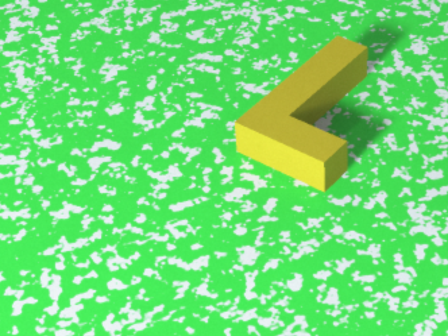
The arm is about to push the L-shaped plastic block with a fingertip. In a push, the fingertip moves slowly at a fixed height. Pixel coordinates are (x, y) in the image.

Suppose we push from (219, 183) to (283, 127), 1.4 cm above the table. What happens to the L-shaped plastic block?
It slides along with almost no turn.
